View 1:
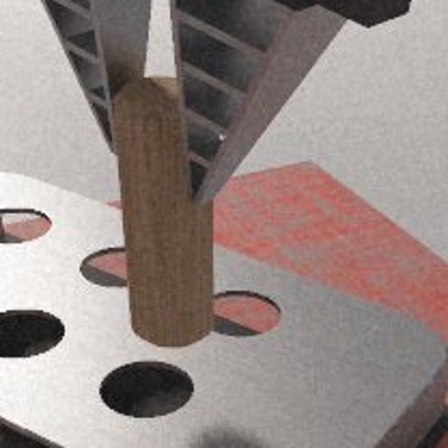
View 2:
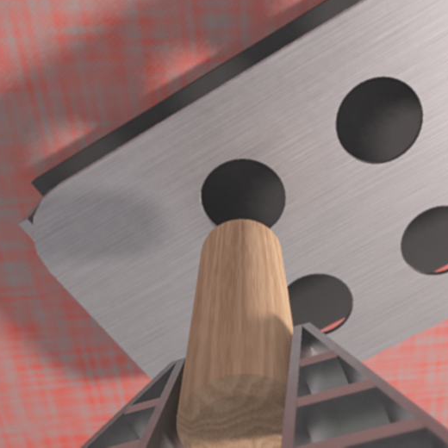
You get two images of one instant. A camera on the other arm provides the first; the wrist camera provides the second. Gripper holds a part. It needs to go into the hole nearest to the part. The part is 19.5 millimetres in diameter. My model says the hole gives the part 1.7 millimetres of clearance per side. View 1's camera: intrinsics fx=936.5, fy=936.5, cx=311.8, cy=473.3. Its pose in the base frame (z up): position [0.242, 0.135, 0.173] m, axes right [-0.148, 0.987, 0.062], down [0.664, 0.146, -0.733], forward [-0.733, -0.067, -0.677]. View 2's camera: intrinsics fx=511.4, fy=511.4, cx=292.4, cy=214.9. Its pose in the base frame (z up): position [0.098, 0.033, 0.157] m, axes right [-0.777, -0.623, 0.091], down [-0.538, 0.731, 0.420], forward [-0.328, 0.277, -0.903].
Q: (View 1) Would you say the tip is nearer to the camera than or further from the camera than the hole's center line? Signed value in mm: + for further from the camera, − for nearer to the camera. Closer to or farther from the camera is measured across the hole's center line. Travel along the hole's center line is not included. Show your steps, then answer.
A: View 1: tip at (173, 329), hole at (146, 388)
View 2: tip at (241, 251), hole at (243, 199)
Let g be the gap along the axis, d the offset away from view 1's camera, and s the offset to the right in view 1
s ≈ 7.1 mm
In view 1 it looks 13.6 mm out along the axis: 0.79 g + 0.61 d - 0.01 s = 13.6
In view 2 it looks -0.5 mm across the axis (right is positive): 0.94 d - 0.34 s = -0.5
Solving: g = 15.7 mm, d = 2.0 mm
=> 2.0
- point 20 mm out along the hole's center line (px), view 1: (141, 319)
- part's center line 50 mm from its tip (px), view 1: (163, 120)
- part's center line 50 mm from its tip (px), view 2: (241, 404)
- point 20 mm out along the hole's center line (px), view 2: (243, 232)
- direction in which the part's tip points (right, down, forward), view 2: [-0.09, -0.42, 0.90]
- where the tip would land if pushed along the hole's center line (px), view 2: (241, 223)
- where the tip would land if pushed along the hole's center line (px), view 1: (175, 382)
